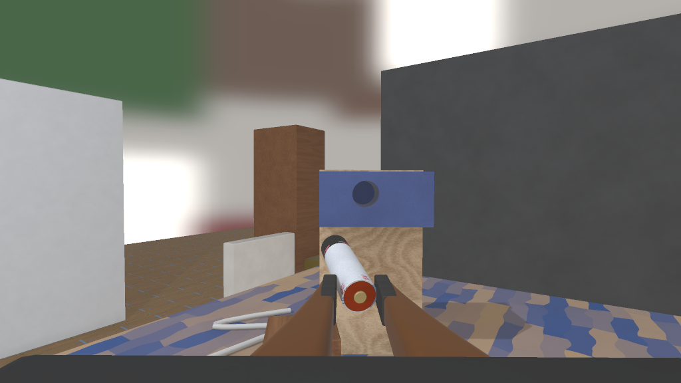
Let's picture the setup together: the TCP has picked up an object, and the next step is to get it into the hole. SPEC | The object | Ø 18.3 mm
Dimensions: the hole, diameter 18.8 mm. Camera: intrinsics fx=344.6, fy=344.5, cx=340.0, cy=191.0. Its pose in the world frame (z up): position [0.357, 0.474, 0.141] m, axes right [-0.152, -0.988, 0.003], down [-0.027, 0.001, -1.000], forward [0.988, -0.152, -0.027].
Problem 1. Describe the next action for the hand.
Tilt the object's rear end 12 deg left and 11 deg toward the top of the picture, pivoting on its tip. Move the object 21.7 mm right and 35.8 mm toward the top of the picture. Then guide it straight in.
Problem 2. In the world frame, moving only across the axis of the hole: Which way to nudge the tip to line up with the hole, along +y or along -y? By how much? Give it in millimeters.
21.3 mm -y
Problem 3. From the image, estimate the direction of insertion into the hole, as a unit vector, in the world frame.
[0.99, -0.15, 0.00]
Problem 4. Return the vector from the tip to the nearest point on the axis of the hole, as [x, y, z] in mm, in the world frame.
[-3.3, -21.3, 35.9]
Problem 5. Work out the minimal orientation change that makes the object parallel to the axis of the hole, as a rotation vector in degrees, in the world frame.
[2, 11, -12]
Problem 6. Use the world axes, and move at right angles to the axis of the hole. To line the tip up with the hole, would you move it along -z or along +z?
+z
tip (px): (334, 247)
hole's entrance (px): (366, 194)
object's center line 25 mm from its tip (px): (342, 263)
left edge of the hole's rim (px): (352, 194)
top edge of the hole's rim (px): (366, 180)
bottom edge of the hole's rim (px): (366, 207)
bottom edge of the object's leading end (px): (333, 260)
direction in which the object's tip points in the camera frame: [-0.21, -0.22, 0.95]
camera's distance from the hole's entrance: 23.8 cm
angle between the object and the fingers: 17 deg
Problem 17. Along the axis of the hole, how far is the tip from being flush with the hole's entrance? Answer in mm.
Unclear when looking along the axis: roughly 0 to 18 mm. A side view would settle it.
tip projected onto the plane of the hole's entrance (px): (334, 246)
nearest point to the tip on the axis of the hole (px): (366, 194)
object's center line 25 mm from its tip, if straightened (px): (333, 255)
